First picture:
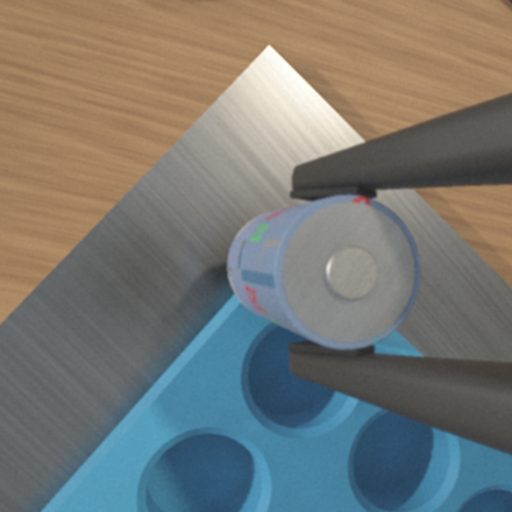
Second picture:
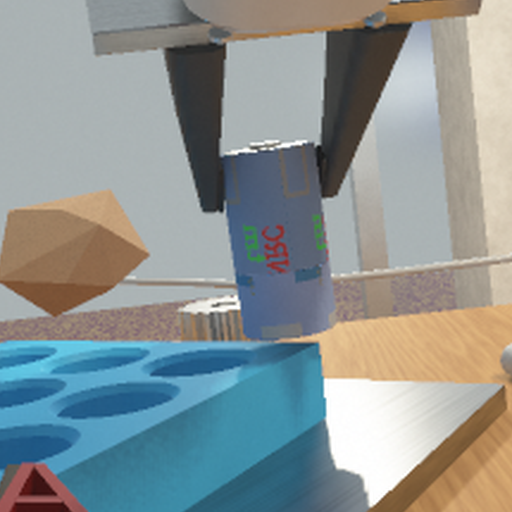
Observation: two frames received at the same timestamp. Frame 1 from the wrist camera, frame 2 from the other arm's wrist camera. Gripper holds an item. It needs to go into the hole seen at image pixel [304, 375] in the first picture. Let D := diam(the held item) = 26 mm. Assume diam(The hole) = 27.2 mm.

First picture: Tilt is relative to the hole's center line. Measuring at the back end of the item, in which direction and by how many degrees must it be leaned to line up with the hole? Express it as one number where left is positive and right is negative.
+2°
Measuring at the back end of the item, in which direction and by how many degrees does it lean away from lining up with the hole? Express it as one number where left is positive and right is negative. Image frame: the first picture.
-2°
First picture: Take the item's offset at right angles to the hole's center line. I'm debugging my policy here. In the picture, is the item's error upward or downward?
Upward
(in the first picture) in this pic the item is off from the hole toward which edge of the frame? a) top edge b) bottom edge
a
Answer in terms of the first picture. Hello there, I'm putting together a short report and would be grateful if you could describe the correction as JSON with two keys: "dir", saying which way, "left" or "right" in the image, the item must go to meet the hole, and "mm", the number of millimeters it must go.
{"dir": "right", "mm": 6.3}
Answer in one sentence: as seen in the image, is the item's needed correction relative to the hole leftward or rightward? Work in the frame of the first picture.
Its needed correction is rightward.
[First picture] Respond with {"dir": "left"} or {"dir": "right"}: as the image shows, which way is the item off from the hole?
{"dir": "left"}
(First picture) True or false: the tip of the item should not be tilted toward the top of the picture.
True
